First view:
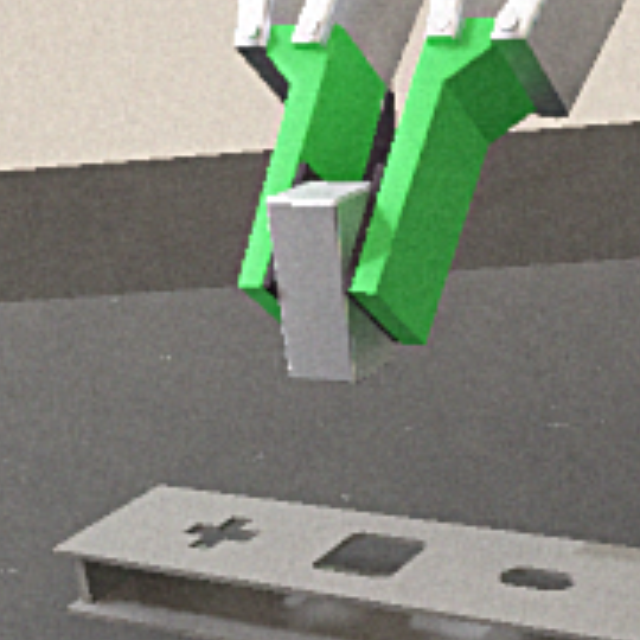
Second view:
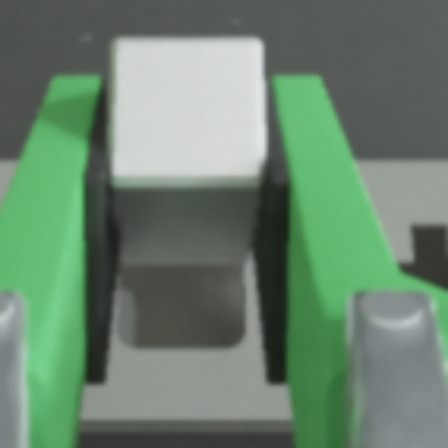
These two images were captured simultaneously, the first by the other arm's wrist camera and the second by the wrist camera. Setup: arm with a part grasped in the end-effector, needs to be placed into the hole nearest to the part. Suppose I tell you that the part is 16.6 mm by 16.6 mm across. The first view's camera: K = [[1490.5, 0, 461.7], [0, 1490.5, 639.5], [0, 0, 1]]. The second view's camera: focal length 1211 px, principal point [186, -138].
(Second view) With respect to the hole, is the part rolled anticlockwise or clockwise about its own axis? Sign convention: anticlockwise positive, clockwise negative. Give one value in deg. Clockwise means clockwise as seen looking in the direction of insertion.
0.0
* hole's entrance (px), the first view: [370, 554]
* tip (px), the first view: [343, 370]
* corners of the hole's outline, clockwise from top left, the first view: [307, 567], [355, 530], [433, 541], [387, 579]
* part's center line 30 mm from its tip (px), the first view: [325, 225]
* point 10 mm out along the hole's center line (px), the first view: [365, 513]
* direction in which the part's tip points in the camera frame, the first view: [0.08, 0.88, 0.46]
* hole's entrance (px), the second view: [181, 281]
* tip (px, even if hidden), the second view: [186, 202]
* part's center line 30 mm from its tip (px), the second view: [186, 127]
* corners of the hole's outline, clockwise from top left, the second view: [119, 217], [243, 217], [246, 348], [116, 348]
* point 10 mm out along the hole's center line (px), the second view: [181, 267]
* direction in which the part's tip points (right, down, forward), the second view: [0.00, 0.52, 0.85]
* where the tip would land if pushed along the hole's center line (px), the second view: [186, 275]
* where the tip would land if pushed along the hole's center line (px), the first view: [365, 555]

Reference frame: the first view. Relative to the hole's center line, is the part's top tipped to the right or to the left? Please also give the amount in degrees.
right, 0.1°
